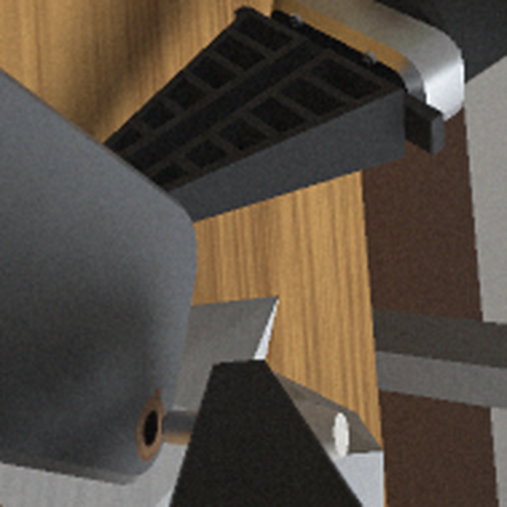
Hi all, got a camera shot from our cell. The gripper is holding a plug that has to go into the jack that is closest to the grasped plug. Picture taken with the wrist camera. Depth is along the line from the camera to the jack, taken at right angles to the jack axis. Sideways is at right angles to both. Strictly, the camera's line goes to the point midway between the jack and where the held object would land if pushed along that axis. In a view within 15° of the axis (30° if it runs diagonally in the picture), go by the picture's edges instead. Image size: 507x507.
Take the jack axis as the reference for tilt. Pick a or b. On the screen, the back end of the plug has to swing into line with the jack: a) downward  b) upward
a

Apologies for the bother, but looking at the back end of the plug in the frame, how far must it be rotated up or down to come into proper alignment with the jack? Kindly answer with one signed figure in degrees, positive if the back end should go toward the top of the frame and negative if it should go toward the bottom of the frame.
-7°

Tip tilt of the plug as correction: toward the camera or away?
As correction, the tip should be tilted 4° toward the camera.

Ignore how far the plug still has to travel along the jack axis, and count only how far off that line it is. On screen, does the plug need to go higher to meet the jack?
No

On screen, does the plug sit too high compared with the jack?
Yes

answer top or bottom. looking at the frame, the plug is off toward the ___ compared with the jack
top
